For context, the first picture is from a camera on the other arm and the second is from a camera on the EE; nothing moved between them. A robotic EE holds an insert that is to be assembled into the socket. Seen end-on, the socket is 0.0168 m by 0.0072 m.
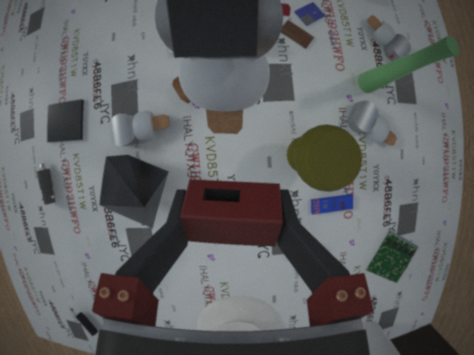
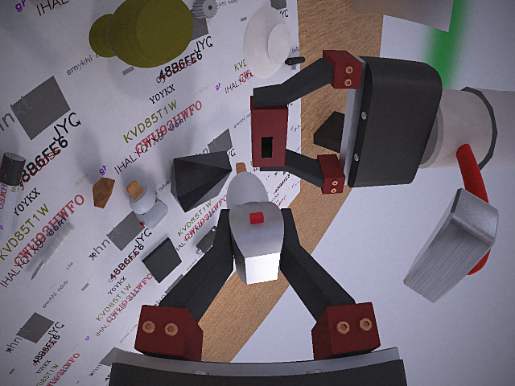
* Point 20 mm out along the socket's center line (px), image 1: (219, 163)
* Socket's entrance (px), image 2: (266, 147)

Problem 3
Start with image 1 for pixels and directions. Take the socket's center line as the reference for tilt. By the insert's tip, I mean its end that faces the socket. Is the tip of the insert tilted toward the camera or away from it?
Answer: away

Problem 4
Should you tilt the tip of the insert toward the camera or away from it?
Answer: toward
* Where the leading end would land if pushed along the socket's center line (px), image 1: (226, 167)
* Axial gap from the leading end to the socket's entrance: 23 mm
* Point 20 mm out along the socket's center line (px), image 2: (269, 166)

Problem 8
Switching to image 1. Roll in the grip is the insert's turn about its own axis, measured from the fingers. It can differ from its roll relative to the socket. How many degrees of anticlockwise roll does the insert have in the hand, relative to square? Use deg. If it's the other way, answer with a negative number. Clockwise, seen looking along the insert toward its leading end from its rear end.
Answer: 0
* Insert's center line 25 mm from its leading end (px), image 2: (246, 199)

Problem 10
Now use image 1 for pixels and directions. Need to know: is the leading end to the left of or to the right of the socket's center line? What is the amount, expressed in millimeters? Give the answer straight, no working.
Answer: 3 mm right
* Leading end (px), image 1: (225, 130)
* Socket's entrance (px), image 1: (221, 195)

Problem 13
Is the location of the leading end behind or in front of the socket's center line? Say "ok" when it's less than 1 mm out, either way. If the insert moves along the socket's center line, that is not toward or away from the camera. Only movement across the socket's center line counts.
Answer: Behind
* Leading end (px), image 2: (239, 169)

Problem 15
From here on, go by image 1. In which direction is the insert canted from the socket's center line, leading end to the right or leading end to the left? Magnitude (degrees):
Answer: 1° right
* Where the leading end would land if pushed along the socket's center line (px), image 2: (239, 147)
